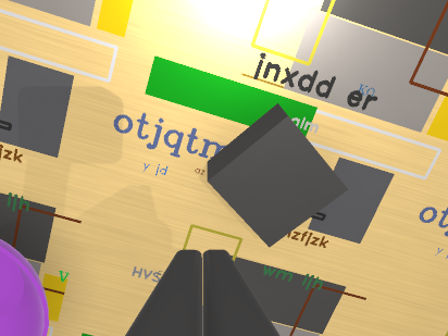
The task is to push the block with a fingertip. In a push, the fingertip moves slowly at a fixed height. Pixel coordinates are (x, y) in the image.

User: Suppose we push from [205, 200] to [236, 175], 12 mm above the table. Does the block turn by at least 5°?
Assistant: Yes
